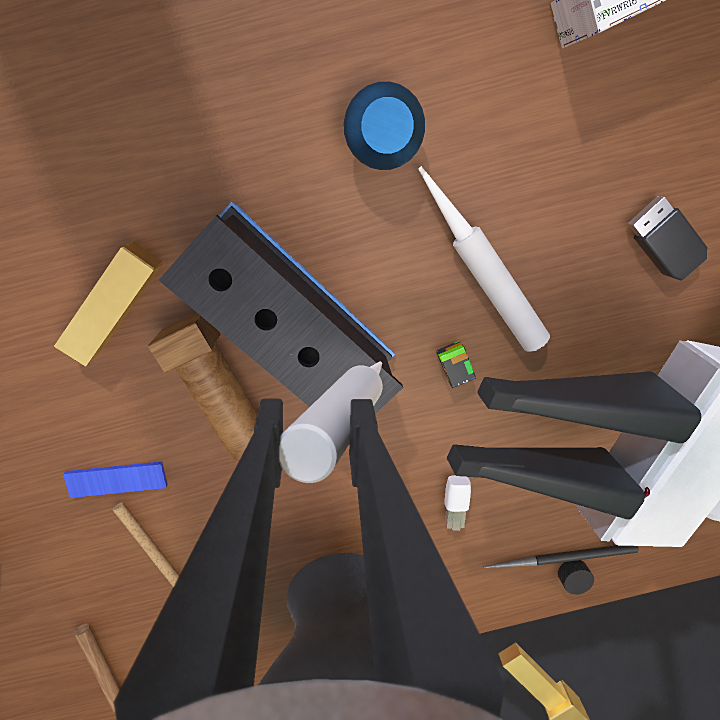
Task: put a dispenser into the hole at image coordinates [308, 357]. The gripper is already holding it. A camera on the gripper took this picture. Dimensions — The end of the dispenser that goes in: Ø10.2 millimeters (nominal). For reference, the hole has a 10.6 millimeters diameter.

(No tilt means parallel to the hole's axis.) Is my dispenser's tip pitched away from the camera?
Yes.
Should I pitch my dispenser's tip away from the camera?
No.
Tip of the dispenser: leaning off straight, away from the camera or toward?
Away
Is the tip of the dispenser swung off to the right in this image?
Yes.
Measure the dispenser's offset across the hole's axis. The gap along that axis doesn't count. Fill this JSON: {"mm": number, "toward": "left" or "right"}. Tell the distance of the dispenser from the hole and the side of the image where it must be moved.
{"mm": 33.7, "toward": "left"}
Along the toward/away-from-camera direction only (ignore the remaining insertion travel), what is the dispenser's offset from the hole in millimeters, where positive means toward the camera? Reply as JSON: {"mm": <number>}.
{"mm": -5.5}
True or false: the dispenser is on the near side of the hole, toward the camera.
False
